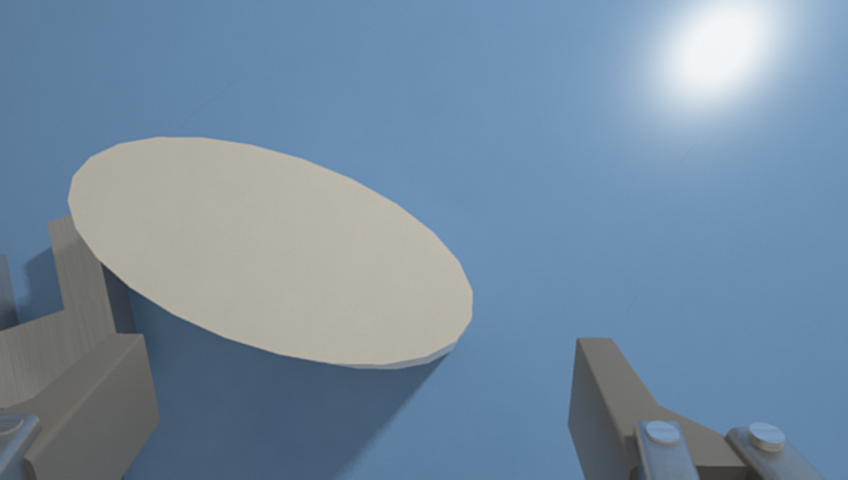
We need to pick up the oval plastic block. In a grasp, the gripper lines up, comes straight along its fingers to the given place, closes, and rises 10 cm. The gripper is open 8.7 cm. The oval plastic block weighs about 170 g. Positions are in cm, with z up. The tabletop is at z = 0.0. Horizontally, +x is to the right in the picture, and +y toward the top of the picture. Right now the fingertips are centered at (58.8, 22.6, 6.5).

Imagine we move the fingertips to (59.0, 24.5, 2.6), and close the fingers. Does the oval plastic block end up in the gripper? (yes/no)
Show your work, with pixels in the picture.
Open fingertips: (234, 312) and (544, 314)
Their height above the table: 2.6 cm
Way in: a finger hits the oval plastic block at (207, 328).
Answer: no

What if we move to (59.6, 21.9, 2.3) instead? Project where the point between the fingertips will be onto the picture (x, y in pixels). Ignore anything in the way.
(407, 408)

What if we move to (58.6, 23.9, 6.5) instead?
(356, 317)

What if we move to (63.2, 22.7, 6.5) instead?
(575, 375)
